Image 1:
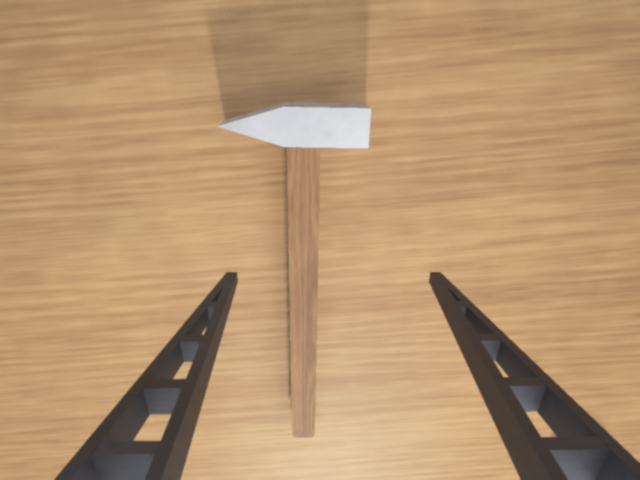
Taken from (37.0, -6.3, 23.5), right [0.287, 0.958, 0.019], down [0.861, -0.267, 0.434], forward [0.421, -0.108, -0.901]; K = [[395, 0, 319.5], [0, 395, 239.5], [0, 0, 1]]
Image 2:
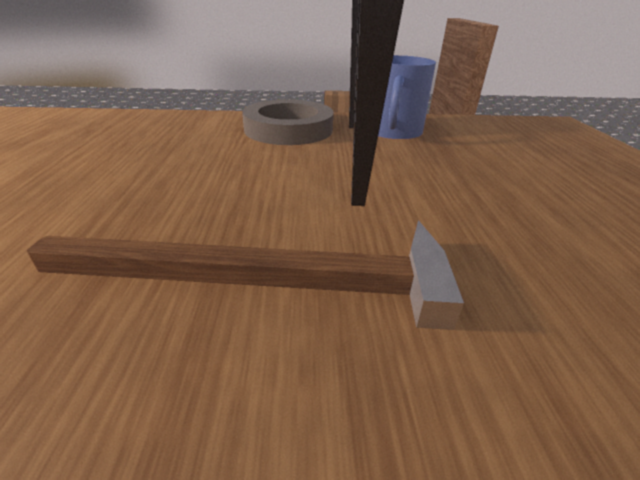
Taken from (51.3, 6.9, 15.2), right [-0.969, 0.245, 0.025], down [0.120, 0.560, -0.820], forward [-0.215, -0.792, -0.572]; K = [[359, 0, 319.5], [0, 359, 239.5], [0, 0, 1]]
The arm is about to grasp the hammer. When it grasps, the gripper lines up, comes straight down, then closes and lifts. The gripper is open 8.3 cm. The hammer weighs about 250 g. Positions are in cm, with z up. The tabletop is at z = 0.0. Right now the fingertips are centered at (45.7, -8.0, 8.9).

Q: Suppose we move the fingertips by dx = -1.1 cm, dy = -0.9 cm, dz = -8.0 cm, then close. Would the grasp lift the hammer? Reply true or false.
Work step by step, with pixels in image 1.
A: Open fingertips: (238, 197) and (376, 198)
Their height above the table: 0.9 cm
Way in: clear.
The fingers overlap it by 0.7 cm from their tips.
Width at the pads: 1.7 cm
Once gripped, the pads press on it head-on.
Weight: about 250 g
Center of mass: (307, 161), 2.3 cm horizontally from the middle of where it's gripped
The pads can hold that.
Answer: true

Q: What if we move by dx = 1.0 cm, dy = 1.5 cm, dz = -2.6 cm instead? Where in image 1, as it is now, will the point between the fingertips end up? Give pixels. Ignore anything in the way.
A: (366, 258)

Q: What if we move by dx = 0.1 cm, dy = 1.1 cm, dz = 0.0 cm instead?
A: (359, 272)

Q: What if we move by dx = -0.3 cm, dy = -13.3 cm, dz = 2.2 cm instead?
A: (27, 381)

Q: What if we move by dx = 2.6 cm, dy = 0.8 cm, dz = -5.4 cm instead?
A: (354, 262)
